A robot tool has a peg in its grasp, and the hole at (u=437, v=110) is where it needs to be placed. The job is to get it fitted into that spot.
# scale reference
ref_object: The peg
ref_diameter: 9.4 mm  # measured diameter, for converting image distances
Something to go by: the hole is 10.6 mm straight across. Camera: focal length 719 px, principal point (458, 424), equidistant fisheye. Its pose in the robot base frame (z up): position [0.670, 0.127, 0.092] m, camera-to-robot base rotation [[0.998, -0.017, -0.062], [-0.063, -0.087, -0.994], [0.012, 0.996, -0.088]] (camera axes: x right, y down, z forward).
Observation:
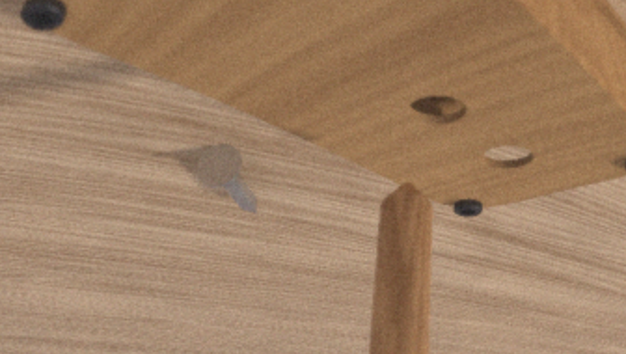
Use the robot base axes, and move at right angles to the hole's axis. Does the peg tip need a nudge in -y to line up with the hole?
No
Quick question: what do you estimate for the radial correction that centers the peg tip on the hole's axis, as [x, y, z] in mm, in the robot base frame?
[6.0, 6.7, 0.0]
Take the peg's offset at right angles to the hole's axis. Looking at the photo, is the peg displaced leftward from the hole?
Yes
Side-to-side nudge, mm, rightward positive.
5 mm
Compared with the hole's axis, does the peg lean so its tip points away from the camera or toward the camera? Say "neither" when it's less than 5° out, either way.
Away
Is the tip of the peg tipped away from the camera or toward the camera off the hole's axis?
Away
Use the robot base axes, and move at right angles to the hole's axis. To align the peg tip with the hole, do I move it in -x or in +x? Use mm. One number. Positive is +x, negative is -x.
6
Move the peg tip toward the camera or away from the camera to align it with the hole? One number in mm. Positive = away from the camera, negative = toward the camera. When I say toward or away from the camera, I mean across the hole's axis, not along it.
-7
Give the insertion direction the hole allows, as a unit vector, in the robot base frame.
[0.00, 0.00, -1.00]
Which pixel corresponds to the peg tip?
(407, 186)
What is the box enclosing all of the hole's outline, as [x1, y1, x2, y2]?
[407, 95, 466, 124]
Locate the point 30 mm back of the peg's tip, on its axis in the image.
(400, 323)
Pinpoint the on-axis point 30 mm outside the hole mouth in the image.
(437, 266)
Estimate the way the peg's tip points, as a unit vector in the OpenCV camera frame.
[0.00, -0.91, 0.41]
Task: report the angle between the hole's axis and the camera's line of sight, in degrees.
60°
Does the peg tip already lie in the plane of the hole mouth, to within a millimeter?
No
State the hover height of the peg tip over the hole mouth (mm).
12 mm
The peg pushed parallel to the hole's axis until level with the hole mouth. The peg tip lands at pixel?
(408, 129)
